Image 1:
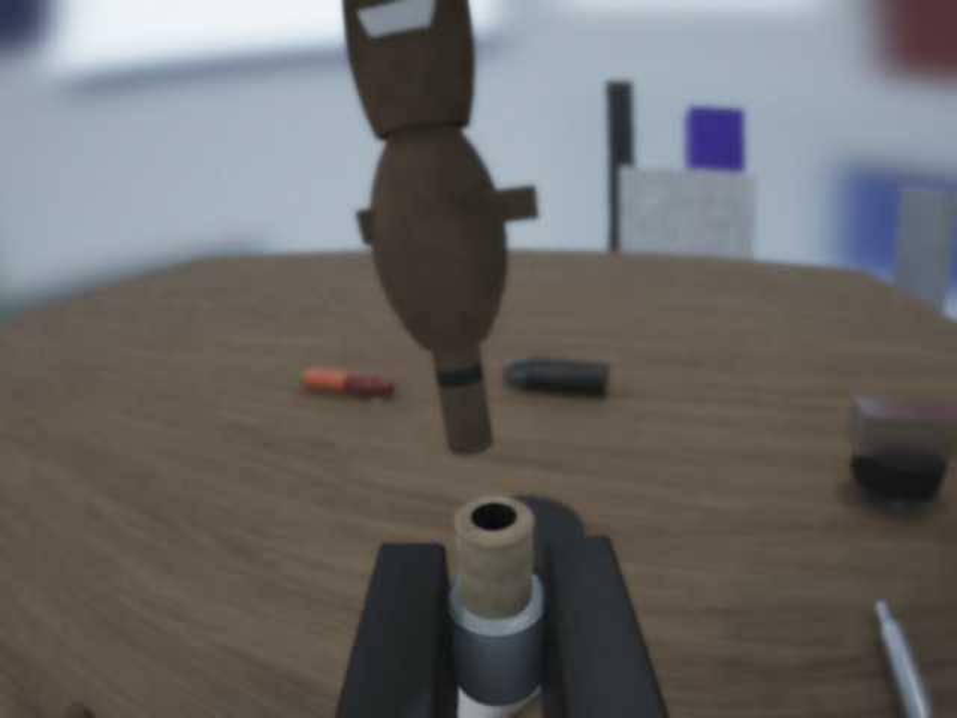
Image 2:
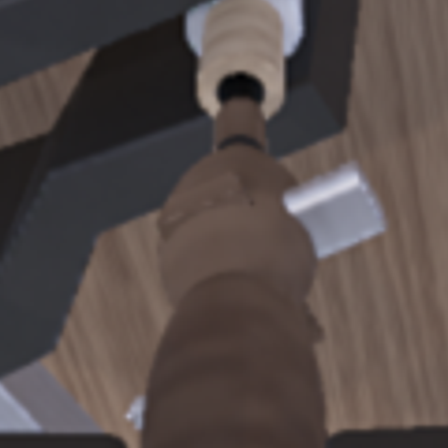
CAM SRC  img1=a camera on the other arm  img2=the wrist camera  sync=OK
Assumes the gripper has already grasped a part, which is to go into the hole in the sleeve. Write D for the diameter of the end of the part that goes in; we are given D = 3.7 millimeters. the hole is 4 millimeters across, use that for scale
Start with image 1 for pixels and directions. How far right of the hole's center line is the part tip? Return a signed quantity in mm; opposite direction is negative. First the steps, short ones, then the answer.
Tip at (470, 445), hole at (493, 516)
Gap along the axis ≈ 6.6 mm
Pushed straight in, it lands at (474, 509)
Its miss has a component of 18.7 px left
Scale that way ≈ 11.47 px/mm
Offset = 18.7 / 11.47 = 1.6 mm
Final answer: -1.6

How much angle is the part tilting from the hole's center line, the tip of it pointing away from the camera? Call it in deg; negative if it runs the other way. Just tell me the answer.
-4

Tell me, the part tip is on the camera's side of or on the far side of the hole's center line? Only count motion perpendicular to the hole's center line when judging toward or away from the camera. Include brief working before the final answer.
Image 1: tip at (470, 445), hole at (493, 516)
Image 2: tip at (240, 119), hole at (240, 92)
Let g be the gap along the axis, d the offset away from image 1's camera, and s the offset to the right in image 1
s ≈ -1.6 mm
In image 1 it looks 5.9 mm out along the axis: 0.78 g + 0.62 d + 0.01 s = 5.9
In image 2 it looks 2.0 mm out along the axis: 0.55 g - 0.45 d + 0.7 s = 2.0
Solving: g = 6.6 mm, d = 1.2 mm
Final answer: far side

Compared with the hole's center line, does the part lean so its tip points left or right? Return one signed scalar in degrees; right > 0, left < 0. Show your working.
Tip at (470, 445)
30 mm back along its center line: (413, 66)
If it were straight, that would be at (450, 54)
The difference has a component of 39.6 px left
At about 14.11 px/mm, that's 39.6 / 14.11 = 2.8 mm
Its rear end leans asin(2.8 / 30) = 5° that way, so its tip points right
Final answer: 5
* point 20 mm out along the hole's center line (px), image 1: (485, 287)
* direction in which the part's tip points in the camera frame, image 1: [0.14, 0.95, 0.29]
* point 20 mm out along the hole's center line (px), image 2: (232, 258)
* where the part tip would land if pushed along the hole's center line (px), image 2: (242, 71)
